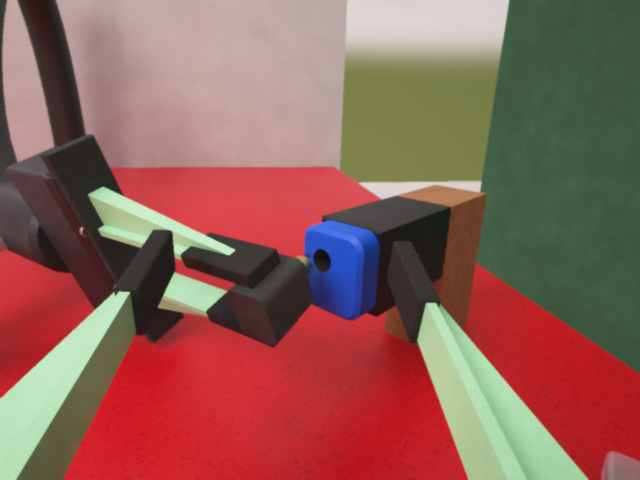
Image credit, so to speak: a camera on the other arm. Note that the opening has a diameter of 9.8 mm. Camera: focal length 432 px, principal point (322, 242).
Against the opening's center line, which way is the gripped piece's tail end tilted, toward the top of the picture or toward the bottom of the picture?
down
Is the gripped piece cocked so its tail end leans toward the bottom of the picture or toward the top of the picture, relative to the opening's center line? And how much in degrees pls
down, 20 degrees
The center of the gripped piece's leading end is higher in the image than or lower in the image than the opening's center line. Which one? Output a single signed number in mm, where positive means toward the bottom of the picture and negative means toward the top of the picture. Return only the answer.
-1
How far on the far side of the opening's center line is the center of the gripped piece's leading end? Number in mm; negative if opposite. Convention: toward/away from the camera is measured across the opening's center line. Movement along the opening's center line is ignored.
+2
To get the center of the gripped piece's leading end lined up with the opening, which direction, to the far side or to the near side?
near side
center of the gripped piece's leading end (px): (304, 264)
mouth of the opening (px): (322, 260)
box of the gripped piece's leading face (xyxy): [296, 255, 313, 272]
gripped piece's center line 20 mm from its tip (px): (274, 295)
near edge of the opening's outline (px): (330, 257)
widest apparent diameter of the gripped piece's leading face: 20 px
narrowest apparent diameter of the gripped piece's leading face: 12 px
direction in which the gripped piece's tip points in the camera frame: [0.54, -0.55, 0.64]
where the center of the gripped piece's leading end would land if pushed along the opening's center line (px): (317, 259)
